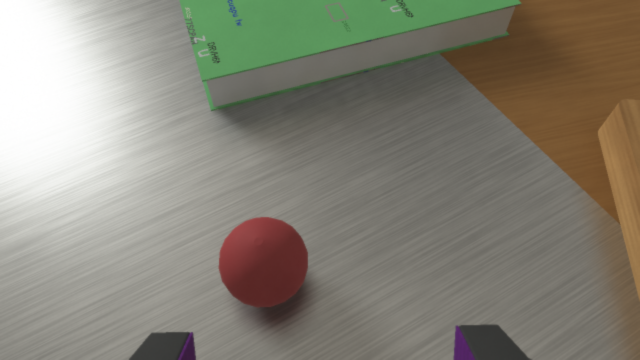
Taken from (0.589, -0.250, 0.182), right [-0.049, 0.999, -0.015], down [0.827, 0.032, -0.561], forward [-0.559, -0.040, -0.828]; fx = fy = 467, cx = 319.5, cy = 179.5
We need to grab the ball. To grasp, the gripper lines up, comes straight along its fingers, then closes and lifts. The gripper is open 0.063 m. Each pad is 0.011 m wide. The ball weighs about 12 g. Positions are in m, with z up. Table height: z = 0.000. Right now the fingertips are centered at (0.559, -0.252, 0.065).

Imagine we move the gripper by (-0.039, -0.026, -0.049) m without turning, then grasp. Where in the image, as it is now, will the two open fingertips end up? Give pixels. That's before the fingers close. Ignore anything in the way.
(179, 275) and (345, 271)

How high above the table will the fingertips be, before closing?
0.016 m

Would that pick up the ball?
Yes.
